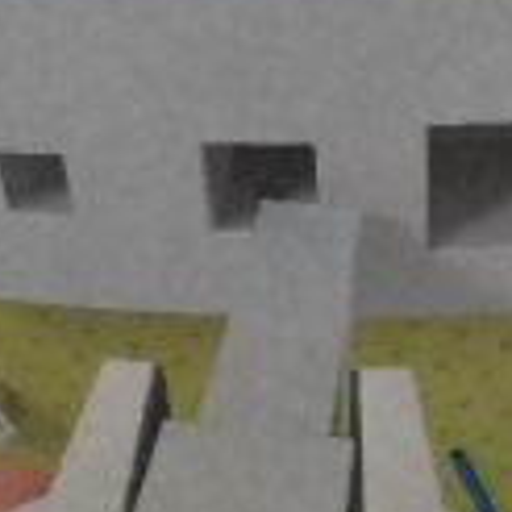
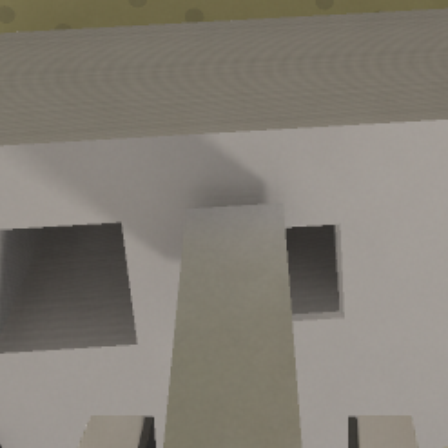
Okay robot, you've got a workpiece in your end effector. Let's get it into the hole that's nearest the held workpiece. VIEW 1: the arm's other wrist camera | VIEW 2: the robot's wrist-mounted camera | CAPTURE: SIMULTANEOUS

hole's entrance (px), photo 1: x=262, y=192
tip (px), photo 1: x=311, y=241
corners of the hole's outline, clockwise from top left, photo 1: x=201, y=146, x=314, y=146, x=320, y=234, x=213, y=233
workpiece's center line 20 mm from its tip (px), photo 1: x=292, y=335
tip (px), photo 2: x=236, y=246
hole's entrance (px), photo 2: x=285, y=275
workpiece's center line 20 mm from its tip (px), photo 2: x=235, y=352
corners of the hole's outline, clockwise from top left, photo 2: x=229, y=234, x=335, y=227, x=339, y=314, x=237, y=321
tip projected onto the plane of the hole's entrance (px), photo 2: x=237, y=236
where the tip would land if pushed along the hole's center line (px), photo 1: x=312, y=231
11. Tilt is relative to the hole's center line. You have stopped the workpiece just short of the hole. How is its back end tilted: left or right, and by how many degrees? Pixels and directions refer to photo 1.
Left, 3°
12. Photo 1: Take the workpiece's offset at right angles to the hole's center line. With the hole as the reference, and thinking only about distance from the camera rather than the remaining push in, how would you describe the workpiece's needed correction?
Closer to the camera
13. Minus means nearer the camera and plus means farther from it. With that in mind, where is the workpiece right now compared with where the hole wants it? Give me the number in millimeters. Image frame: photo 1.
+6.2 mm
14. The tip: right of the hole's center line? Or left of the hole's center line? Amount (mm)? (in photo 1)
8.0 mm right
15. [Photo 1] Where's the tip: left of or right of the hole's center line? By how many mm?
8.0 mm right
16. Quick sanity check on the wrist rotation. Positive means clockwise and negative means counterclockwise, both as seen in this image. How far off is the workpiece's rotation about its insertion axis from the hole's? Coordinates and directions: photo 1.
2°
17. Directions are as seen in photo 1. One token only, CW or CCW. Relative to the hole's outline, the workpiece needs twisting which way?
CCW
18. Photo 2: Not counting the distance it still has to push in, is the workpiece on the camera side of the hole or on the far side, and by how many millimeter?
On the camera side, 6.7 mm.
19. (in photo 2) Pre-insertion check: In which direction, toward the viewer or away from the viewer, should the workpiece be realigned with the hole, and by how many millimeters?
Away from the viewer, 6.7 mm
